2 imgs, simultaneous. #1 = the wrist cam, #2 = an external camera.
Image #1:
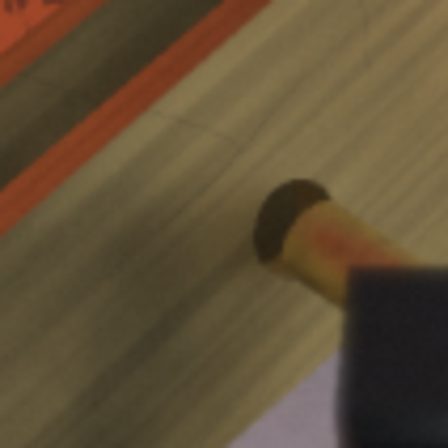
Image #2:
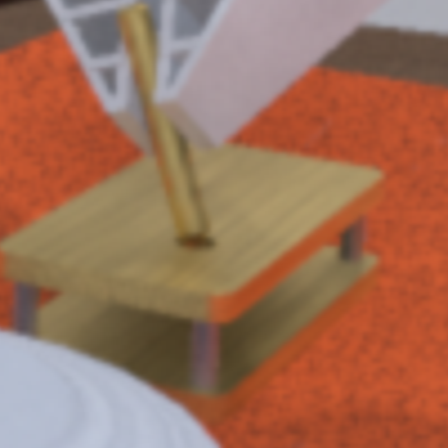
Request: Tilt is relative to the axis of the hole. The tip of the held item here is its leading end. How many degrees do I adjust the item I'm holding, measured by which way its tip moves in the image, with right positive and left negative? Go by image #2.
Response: -18°
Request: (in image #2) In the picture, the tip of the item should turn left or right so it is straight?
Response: left
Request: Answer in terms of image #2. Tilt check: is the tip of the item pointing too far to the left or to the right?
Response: right
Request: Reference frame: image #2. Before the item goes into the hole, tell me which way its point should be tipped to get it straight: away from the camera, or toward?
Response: Away
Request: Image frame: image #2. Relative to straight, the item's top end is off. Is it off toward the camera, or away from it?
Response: away
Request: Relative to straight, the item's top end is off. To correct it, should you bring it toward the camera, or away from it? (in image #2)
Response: toward
